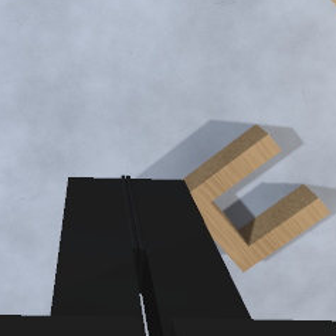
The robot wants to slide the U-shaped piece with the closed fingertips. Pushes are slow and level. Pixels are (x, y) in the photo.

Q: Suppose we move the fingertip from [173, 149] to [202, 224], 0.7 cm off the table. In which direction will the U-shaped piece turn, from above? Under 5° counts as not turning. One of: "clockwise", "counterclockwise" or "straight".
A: counterclockwise
